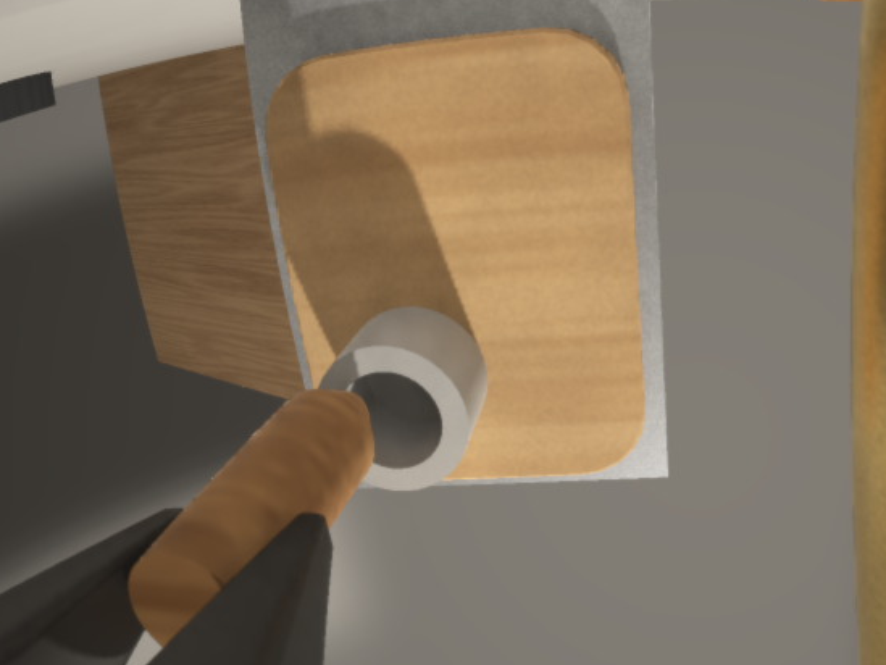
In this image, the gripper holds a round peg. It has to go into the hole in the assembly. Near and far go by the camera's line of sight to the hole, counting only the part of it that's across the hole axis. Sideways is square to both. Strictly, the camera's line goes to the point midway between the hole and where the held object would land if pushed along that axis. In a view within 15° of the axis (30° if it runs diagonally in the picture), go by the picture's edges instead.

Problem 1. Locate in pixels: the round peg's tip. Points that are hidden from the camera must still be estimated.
(347, 411)
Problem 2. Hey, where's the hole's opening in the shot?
(390, 421)
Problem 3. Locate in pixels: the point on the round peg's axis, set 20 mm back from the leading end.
(284, 488)
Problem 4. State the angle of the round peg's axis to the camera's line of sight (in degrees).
34
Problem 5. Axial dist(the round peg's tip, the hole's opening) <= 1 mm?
yes
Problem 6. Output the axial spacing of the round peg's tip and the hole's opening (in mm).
0.3
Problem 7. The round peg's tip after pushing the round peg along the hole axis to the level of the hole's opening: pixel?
(348, 410)
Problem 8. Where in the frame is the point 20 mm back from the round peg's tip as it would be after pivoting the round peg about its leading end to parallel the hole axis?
(293, 494)
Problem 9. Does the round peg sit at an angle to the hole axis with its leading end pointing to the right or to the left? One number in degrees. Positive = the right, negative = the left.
3
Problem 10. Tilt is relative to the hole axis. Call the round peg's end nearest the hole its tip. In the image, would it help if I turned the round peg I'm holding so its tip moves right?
No
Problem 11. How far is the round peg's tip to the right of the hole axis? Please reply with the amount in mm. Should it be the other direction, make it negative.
-5.5
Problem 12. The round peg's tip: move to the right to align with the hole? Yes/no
yes
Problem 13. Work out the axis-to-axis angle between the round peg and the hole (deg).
3
